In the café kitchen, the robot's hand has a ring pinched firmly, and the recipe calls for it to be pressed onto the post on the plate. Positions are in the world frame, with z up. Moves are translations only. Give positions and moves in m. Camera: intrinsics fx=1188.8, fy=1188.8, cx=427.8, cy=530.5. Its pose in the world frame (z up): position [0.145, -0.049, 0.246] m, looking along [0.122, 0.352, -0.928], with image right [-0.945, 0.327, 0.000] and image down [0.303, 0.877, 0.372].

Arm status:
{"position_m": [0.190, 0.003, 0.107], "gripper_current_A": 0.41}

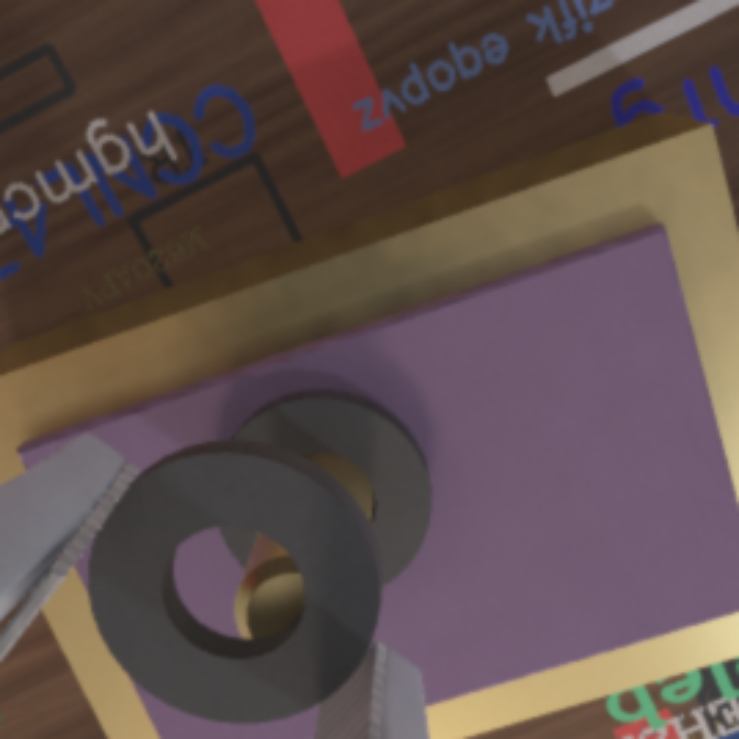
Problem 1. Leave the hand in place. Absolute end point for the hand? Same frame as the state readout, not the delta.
[0.190, 0.003, 0.107]

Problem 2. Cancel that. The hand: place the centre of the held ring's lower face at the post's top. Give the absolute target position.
[0.186, 0.012, 0.104]

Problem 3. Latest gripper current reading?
0.41 A
